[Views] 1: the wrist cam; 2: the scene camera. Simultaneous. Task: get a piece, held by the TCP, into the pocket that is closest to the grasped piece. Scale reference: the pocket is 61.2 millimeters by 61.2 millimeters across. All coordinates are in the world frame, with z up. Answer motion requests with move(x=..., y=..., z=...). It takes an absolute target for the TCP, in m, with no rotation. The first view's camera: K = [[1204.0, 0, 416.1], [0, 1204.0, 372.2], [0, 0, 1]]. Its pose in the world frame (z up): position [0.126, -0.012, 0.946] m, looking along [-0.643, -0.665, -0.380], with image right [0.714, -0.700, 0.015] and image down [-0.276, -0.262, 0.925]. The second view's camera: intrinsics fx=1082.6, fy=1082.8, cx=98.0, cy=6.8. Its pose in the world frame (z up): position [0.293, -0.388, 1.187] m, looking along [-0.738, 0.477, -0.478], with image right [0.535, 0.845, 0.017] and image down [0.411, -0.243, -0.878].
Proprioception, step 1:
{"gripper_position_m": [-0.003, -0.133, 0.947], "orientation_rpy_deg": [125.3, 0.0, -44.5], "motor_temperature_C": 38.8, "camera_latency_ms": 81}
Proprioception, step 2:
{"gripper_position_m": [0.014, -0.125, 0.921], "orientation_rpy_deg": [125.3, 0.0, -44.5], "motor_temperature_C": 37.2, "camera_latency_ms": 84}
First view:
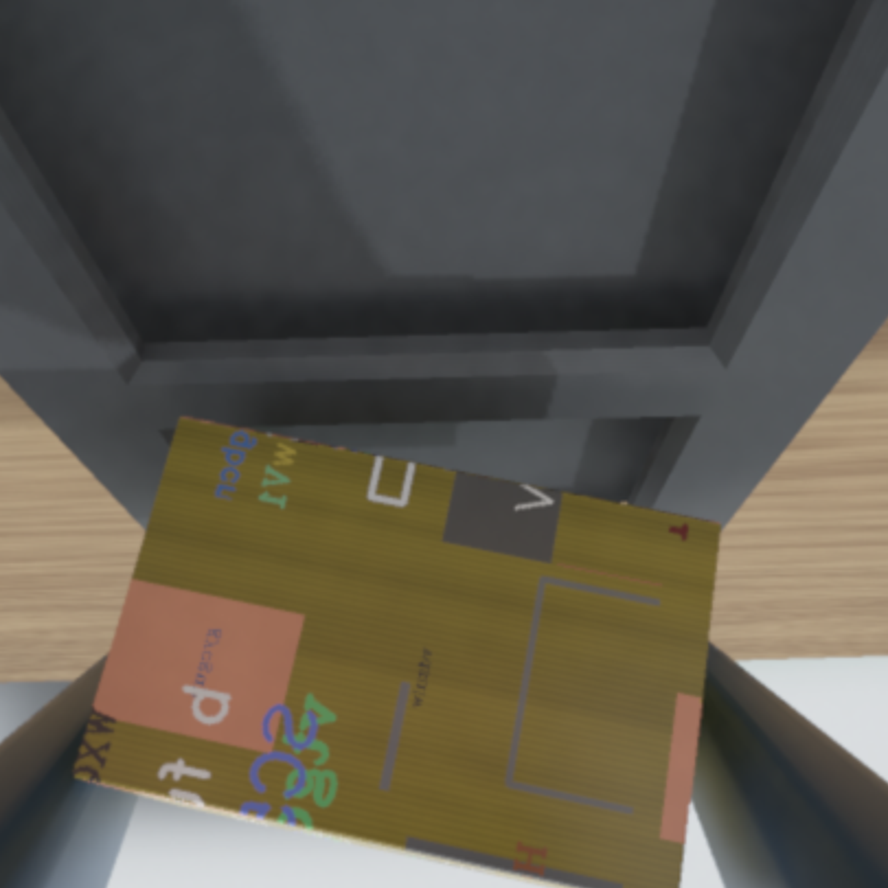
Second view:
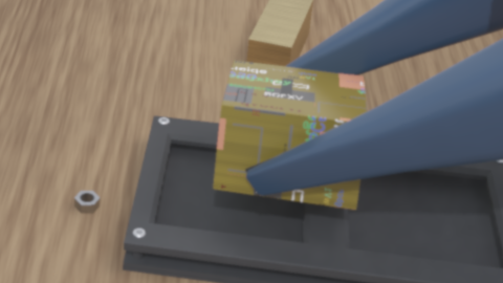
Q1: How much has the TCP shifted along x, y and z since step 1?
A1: [0.017, 0.008, -0.026]

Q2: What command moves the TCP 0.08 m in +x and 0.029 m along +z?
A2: move(x=0.094, y=-0.125, z=0.950)
